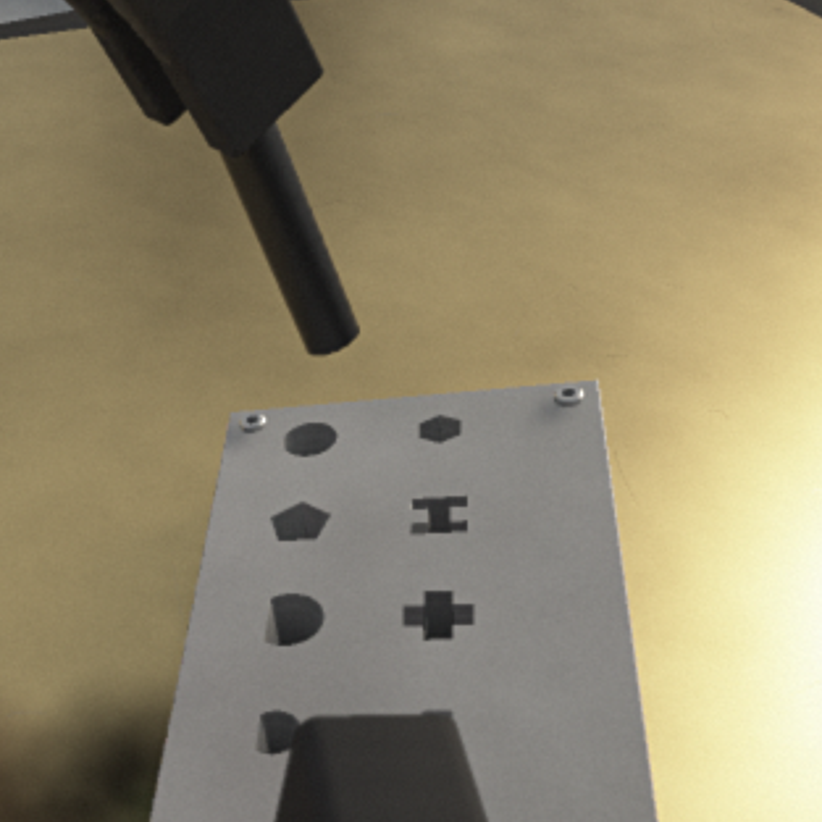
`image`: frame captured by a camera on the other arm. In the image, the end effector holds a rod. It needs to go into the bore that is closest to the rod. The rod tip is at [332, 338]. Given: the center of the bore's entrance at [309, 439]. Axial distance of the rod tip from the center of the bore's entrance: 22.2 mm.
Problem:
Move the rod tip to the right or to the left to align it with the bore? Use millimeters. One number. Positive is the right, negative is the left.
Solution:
-6.9
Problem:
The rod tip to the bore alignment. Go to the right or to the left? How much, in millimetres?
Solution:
6.9 mm left
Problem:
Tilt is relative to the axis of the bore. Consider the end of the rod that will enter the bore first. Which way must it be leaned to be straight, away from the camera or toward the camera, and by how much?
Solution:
Away from the camera, 3°
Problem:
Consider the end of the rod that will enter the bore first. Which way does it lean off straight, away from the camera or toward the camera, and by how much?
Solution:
Toward the camera, 3°
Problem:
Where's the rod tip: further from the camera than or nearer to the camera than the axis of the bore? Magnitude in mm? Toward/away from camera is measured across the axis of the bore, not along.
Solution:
0.3 mm nearer
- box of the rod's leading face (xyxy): [305, 321, 359, 356]
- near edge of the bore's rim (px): [311, 455]
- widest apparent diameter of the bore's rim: 55 px
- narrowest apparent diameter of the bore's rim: 33 px
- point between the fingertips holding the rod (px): [230, 96]
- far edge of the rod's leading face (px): [330, 324]
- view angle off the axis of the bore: 52°
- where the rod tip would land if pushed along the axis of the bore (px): [345, 434]
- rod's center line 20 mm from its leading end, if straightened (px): [319, 240]
